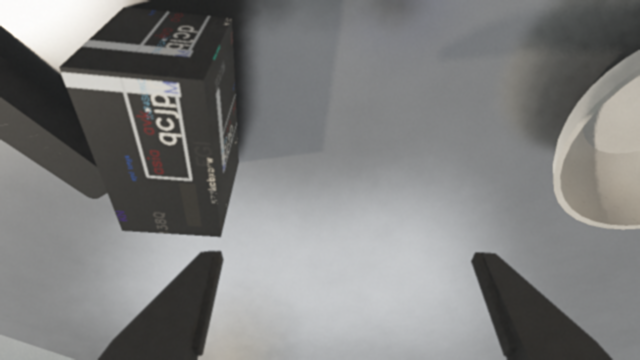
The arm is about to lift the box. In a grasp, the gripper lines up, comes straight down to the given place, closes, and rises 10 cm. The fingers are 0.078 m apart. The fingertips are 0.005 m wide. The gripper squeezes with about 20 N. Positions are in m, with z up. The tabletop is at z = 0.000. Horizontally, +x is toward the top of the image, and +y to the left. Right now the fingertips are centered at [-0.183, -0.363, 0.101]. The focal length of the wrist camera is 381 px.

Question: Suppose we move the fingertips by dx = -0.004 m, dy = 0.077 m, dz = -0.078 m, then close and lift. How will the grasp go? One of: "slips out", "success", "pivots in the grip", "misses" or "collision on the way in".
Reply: success

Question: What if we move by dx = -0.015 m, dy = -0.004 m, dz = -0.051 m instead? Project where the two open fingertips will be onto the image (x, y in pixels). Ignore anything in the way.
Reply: [260, 179] and [438, 180]

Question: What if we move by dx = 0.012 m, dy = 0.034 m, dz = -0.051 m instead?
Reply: [153, 127] and [354, 128]
